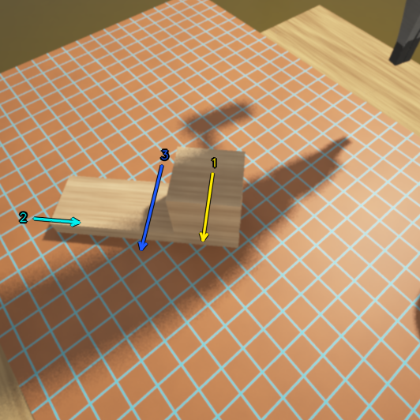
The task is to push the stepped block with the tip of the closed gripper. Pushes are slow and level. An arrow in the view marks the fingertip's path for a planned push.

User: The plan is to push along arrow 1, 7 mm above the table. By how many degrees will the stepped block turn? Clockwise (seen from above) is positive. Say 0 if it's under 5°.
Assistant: 38
